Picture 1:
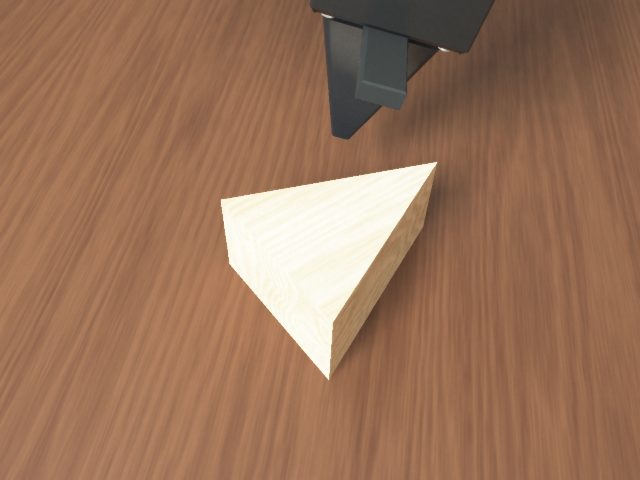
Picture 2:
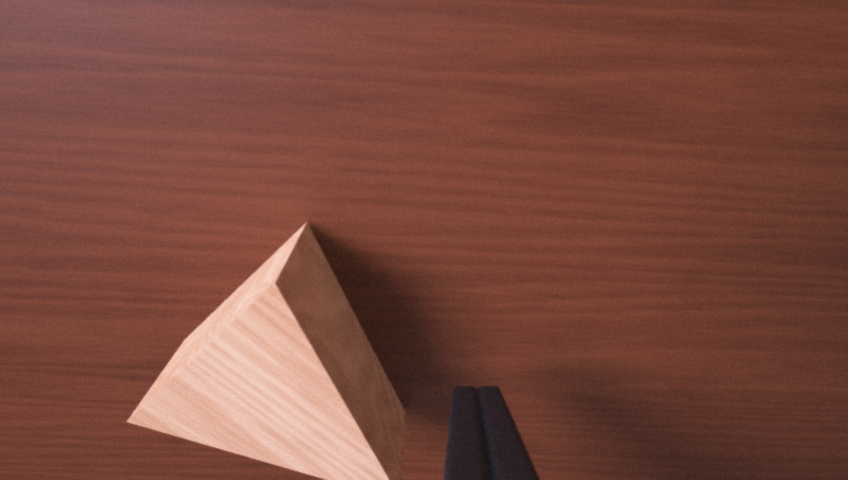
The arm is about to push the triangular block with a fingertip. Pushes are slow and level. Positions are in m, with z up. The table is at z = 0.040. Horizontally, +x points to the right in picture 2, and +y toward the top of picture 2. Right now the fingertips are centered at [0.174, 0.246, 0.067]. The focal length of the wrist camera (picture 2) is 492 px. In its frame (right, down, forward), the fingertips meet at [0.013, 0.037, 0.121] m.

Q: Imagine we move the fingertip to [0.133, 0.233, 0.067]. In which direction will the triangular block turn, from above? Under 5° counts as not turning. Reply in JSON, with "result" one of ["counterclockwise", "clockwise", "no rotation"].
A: {"result": "clockwise"}

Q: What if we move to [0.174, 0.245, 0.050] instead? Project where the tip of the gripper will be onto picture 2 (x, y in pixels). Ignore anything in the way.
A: [469, 352]

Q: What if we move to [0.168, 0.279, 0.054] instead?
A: [453, 250]
